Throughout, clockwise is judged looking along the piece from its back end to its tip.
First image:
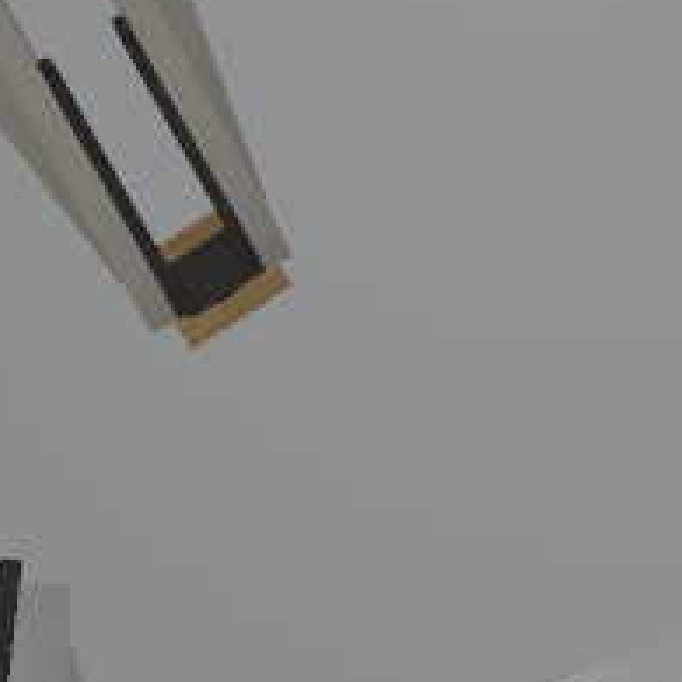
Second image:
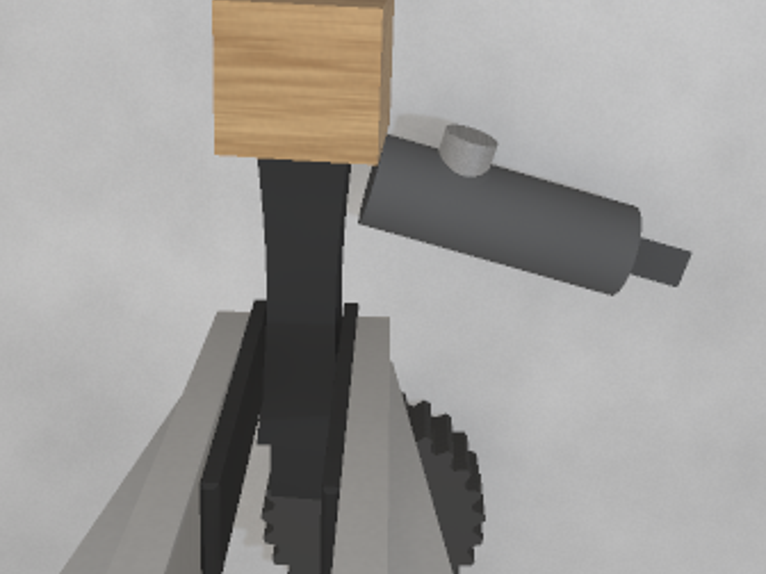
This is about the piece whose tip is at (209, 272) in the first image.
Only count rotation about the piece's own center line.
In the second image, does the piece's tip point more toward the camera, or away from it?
Away

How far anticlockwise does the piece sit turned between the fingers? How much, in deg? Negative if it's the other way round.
-4.0
